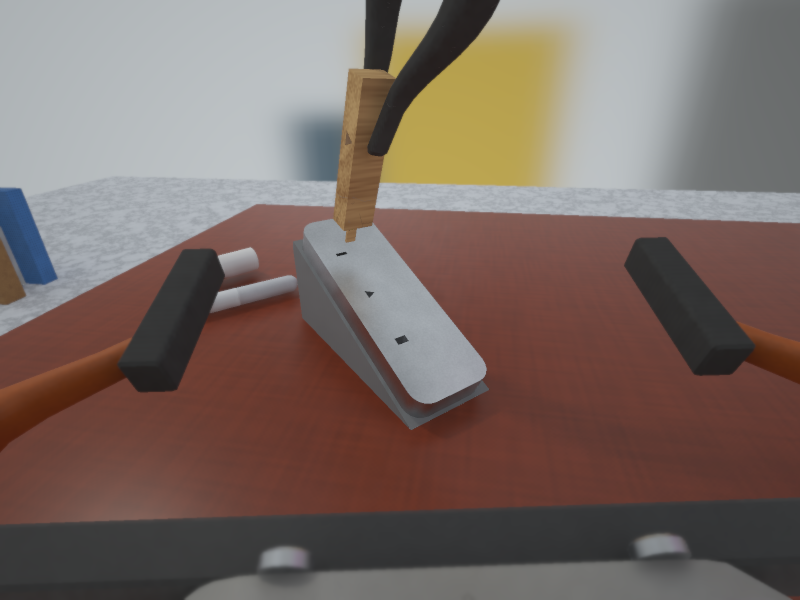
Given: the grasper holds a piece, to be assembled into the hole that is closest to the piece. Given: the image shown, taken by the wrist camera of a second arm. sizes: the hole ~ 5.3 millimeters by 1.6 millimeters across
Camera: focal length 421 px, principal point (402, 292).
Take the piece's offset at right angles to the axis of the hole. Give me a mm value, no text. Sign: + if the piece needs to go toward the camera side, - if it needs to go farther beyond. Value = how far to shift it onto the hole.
-2.6
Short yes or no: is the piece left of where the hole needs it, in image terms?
No
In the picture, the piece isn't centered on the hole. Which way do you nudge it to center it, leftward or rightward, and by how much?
Leftward, 2.9 mm
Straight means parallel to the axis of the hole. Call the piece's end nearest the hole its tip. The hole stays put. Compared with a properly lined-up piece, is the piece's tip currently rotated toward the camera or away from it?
The tip is rotated 5° toward the camera.
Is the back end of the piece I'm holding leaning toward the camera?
No.
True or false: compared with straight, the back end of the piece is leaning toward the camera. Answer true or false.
false
